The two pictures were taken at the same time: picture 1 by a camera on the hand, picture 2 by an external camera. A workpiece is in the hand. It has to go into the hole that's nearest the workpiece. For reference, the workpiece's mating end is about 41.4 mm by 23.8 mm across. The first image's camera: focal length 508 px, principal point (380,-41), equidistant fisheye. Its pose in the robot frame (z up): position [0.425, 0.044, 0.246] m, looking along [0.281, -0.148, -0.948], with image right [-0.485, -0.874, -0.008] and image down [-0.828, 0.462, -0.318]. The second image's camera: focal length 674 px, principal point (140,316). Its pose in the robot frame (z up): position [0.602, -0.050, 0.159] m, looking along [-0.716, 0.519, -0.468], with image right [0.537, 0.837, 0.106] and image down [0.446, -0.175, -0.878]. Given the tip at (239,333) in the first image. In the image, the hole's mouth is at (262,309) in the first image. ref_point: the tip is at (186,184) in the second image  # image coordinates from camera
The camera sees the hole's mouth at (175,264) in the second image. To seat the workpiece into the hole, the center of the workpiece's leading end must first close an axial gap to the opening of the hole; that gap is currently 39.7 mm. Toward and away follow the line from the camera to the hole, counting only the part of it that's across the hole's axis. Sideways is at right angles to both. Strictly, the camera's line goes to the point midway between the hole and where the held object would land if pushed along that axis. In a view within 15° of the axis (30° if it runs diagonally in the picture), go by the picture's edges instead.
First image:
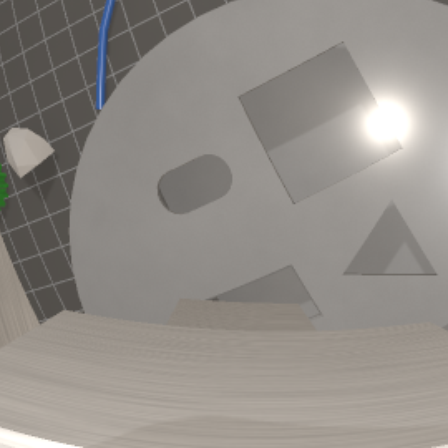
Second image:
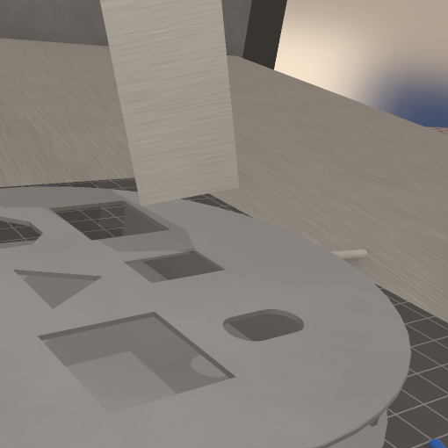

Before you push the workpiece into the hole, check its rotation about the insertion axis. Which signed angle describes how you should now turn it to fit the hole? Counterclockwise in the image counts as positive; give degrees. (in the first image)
+29°

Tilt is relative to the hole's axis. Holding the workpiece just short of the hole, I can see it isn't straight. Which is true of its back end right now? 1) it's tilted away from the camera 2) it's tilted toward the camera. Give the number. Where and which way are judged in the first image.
2

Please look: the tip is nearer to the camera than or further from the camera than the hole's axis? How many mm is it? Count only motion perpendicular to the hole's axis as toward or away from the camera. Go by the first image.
Nearer, 4.9 mm

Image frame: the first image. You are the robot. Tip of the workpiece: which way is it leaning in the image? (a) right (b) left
b
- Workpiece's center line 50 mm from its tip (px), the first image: (244,379)
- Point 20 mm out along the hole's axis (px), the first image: (250,325)
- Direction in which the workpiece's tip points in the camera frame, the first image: [-0.28, 0.44, 0.85]
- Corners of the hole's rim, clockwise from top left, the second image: (123,259), (196,248), (227,268), (152,281)
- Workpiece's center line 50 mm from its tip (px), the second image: (168,67)
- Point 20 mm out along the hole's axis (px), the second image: (181,223)
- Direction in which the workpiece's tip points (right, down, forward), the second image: [0.17, 0.78, 0.61]
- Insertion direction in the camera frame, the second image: [-0.11, 0.88, 0.47]
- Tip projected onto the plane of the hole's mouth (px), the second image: (174,268)
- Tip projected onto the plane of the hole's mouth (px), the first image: (264,299)
